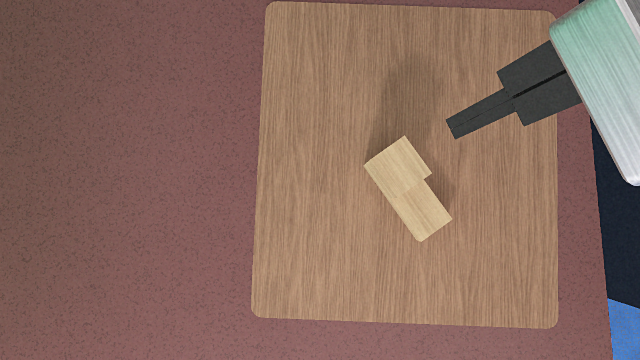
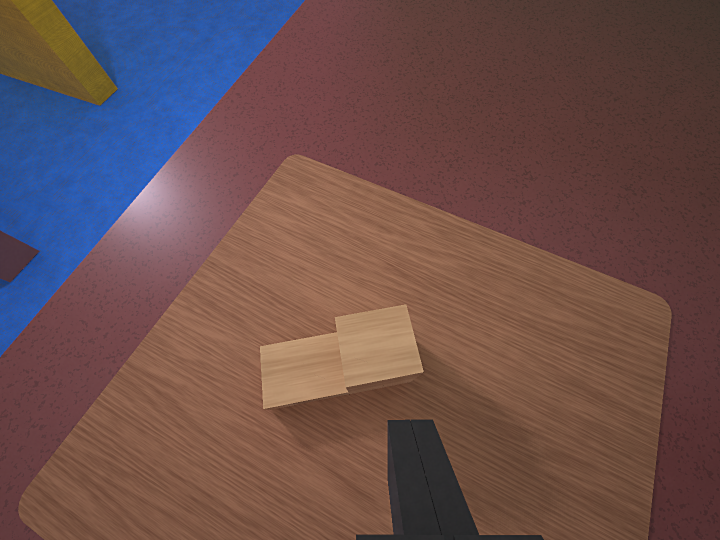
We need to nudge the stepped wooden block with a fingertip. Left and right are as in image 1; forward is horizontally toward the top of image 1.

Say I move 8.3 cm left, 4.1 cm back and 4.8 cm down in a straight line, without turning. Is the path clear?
No.
